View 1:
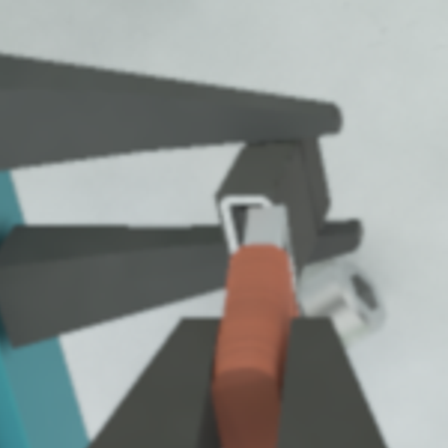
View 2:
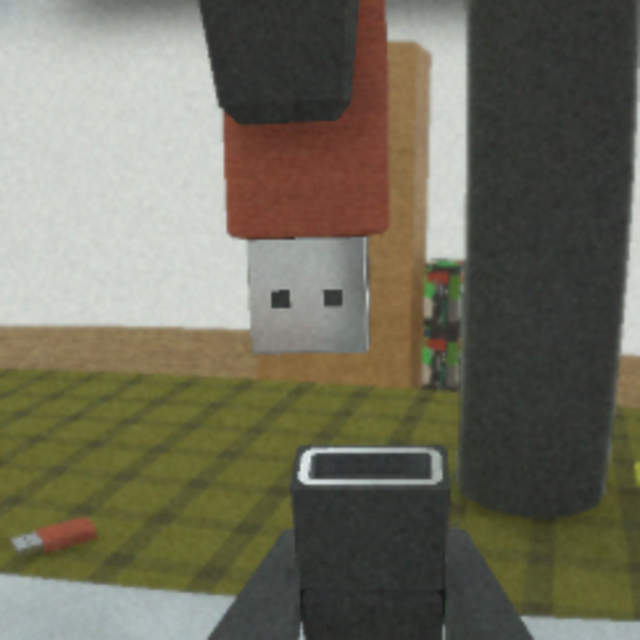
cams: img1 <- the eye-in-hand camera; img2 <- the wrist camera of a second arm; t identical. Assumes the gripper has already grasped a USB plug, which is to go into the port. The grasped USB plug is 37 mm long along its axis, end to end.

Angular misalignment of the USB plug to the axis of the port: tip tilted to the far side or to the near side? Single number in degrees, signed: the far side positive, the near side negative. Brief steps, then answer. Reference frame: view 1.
Tip at (272, 246)
30 mm back along its center line: (256, 389)
If it were straight, that would be at (202, 393)
The difference has a component of 24.0 px to the near side
At about 6.72 px/mm, that's 24.0 / 6.72 = 3.6 mm
Its rear end leans asin(3.6 / 30) = 7° that way, so its tip points to the far side
Answer: +7
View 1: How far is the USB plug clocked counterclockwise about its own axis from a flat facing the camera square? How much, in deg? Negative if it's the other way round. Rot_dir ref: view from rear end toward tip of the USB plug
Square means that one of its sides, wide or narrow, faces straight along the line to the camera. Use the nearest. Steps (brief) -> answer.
Across its tip, its midline runs from (255, 247) to (290, 245)
Square to the camera, that would run from (255, 244) to (290, 248)
So it's rolled about 13° counterclockwise
Answer: +13
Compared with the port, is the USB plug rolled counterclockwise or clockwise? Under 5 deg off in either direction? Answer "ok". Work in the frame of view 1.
ok
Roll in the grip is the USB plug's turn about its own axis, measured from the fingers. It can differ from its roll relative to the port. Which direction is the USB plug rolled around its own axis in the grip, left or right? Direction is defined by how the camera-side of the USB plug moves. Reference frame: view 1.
Left
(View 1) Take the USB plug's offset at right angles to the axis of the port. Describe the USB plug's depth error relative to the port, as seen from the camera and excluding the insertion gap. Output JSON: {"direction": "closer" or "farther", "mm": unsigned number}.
{"direction": "closer", "mm": 8.7}
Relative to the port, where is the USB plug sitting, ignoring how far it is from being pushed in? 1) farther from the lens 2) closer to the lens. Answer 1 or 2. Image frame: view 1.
2
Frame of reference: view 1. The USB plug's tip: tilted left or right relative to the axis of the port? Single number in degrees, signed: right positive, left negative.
-10
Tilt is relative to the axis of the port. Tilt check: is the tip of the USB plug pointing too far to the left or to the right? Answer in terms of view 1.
left
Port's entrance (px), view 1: (254, 243)
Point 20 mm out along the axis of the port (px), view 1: (211, 330)
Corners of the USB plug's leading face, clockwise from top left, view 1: (248, 206), (284, 204), (296, 284), (261, 287)
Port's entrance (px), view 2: (370, 466)
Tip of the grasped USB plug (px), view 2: (312, 349)
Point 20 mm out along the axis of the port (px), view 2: (367, 282)
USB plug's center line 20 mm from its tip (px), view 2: (306, 156)
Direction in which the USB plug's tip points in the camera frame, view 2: [0.01, 0.92, 0.38]
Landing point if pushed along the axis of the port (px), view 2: (316, 434)
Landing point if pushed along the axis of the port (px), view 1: (293, 203)
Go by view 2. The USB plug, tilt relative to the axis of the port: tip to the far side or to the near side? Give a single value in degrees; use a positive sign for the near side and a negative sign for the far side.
+12
